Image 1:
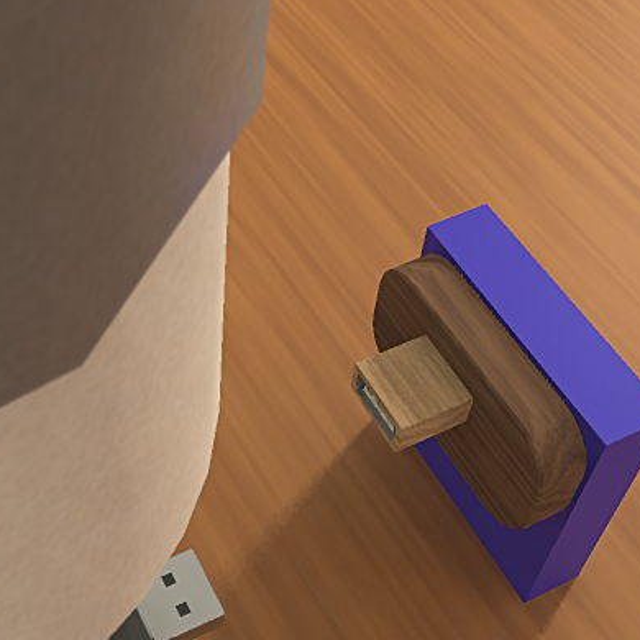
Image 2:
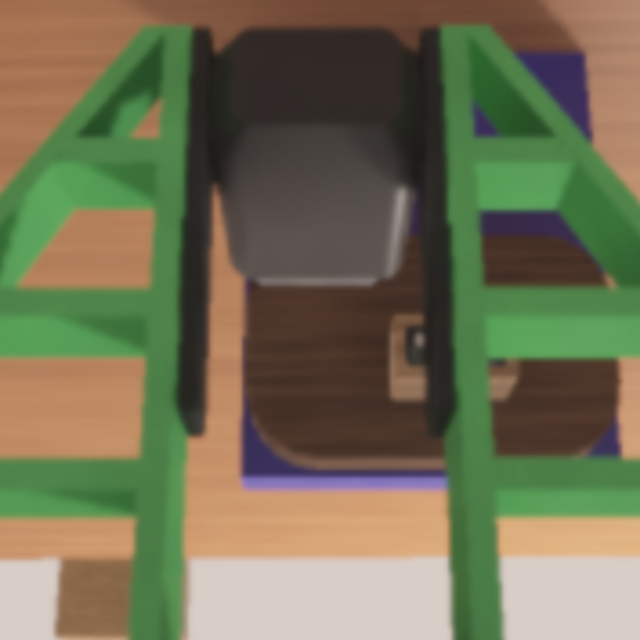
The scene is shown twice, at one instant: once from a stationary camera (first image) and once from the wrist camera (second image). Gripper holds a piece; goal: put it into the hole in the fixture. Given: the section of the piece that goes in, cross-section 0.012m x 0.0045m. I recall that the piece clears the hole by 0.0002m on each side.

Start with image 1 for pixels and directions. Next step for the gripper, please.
Move the piece 15.5 mm up in the image and 7.1 mm farther from the camera. Then guide it straight in.
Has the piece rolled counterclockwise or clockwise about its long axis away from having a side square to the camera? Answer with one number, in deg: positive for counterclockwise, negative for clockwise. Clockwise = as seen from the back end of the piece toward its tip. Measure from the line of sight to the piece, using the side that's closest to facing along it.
21.7
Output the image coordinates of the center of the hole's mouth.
(375, 407)
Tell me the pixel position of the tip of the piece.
(208, 585)
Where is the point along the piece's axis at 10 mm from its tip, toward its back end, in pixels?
(150, 611)
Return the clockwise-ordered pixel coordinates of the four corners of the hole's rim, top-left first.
(358, 372), (396, 427), (392, 443), (355, 388)
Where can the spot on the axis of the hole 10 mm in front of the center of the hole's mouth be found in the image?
(325, 428)
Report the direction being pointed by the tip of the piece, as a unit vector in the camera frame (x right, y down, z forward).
[0.91, -0.33, 0.26]
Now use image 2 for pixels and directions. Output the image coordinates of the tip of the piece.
(316, 261)
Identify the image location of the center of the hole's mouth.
(455, 345)
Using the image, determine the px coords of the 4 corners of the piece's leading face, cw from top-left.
(257, 239), (374, 239), (375, 283), (257, 283)
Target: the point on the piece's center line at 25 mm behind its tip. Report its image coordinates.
(316, 186)
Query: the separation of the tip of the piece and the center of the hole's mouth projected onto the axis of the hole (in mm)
40.9
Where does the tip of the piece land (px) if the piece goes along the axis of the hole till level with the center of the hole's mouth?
(318, 347)
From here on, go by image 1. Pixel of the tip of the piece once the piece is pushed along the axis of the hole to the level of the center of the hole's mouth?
(429, 485)
